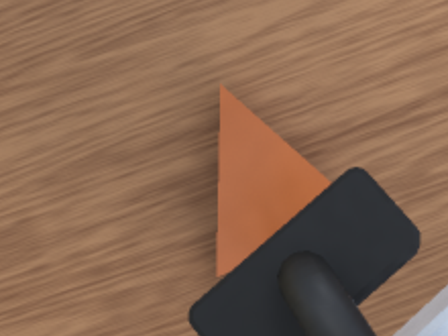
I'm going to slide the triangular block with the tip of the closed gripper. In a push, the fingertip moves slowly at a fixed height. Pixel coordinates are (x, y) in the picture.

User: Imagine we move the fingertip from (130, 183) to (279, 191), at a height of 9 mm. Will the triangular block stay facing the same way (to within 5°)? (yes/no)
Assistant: yes
